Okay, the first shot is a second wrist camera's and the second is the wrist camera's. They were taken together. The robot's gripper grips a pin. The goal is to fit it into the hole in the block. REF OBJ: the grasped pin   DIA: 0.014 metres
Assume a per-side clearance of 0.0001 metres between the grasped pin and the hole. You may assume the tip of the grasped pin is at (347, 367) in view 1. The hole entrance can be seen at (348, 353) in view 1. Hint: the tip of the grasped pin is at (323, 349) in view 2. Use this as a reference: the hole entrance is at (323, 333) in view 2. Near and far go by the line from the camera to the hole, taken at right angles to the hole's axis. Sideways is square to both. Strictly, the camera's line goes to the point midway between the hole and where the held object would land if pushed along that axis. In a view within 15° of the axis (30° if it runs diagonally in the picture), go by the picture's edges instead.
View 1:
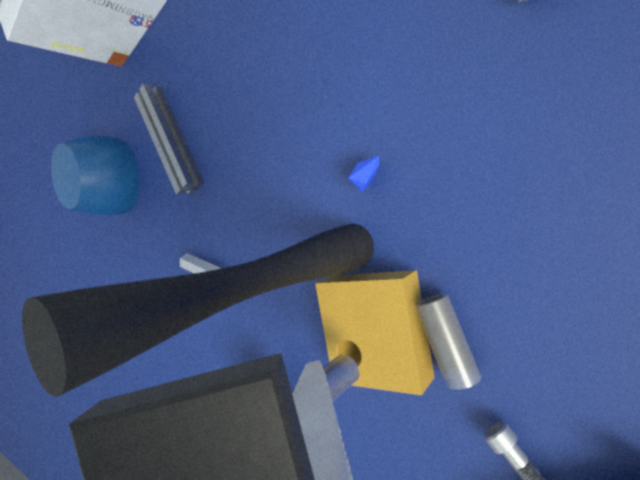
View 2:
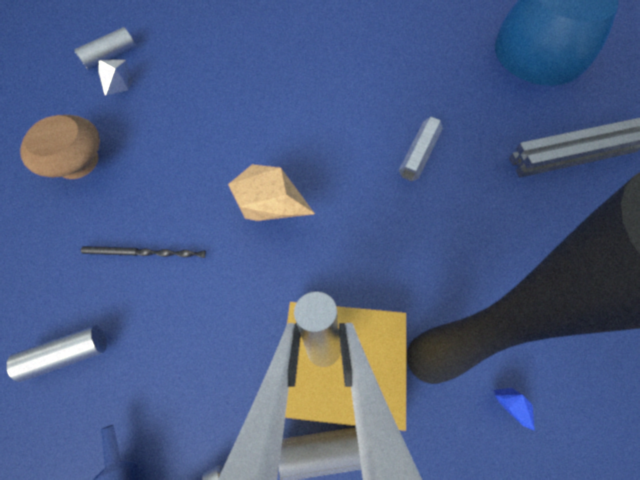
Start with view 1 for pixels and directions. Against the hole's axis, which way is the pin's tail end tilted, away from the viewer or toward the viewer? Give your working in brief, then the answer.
Tip at (347, 367)
10 mm back along its center line: (333, 378)
If it were straight, that would be at (336, 377)
The difference has a component of 3.4 px away from the viewer
At about 1.66 px/mm, that's 3.4 / 1.66 = 2.0 mm
Its tail end leans asin(2.0 / 10) = 12° that way, so its tip points toward the viewer
So: Away
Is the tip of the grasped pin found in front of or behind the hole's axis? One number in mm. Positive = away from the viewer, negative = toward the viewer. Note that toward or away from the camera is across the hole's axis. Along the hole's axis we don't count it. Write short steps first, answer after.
Tip at (347, 367), hole at (348, 353)
Gap along the axis ≈ 16.8 mm
Pushed straight in, it lands at (364, 353)
Its miss has a component of 13.0 px toward the viewer
Scale that way ≈ 1.54 px/mm
Offset = 13.0 / 1.54 = 8.4 mm
So: -8.4
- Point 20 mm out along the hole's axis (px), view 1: (327, 370)
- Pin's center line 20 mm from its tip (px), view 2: (319, 331)
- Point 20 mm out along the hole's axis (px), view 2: (323, 324)
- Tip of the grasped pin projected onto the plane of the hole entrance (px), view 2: (323, 355)
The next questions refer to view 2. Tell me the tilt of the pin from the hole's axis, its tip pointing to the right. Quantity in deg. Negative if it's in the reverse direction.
+5
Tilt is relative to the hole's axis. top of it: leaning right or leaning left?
left
